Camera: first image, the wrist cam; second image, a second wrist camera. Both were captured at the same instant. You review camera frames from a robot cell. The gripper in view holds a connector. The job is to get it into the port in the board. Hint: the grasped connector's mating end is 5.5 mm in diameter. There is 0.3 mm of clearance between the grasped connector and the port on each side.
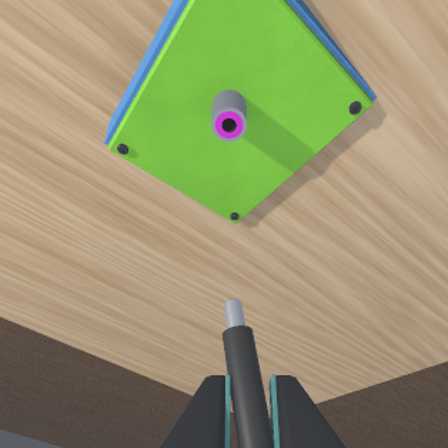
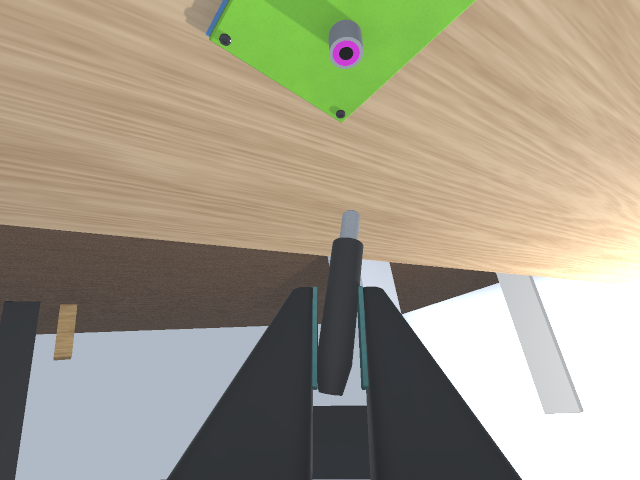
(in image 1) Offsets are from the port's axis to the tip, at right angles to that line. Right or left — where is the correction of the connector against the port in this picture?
Left
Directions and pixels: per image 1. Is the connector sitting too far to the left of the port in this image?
No
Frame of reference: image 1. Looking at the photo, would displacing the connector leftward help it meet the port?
Yes
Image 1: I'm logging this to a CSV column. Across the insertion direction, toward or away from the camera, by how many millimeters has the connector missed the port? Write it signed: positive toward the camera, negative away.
-2.9
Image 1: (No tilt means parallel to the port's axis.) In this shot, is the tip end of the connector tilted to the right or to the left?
It's tilted to the left.
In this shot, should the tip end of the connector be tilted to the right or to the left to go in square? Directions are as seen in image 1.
It should be tilted to the right.
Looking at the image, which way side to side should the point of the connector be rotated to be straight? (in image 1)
Right
